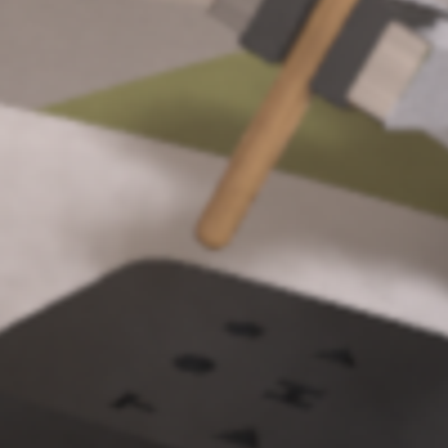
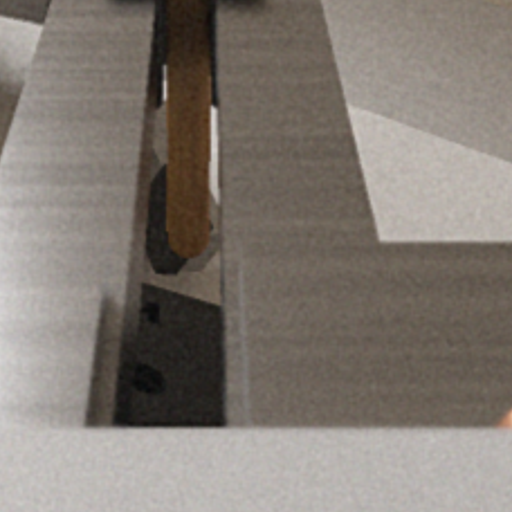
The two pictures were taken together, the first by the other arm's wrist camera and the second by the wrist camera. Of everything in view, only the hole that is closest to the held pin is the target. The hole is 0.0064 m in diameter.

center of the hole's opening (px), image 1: (194, 363)
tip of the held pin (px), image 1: (205, 246)
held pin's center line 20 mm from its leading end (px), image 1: (275, 122)
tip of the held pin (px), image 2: (189, 253)
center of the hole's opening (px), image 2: (143, 377)
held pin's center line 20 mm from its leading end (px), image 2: (188, 112)
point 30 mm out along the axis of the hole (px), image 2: (223, 168)
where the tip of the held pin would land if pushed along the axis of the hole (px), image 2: (142, 375)
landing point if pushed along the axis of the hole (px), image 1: (193, 364)
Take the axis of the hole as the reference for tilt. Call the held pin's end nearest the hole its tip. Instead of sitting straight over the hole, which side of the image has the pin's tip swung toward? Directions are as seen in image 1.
Left
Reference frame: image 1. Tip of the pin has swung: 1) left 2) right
1
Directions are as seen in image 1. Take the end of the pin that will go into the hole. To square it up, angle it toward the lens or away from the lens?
Toward the lens
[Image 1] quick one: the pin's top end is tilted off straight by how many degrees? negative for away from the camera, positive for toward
+2°
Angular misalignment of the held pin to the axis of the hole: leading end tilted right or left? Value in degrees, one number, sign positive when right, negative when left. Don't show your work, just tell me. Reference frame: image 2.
+18
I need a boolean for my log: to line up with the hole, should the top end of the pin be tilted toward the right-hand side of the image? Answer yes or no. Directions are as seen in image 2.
yes
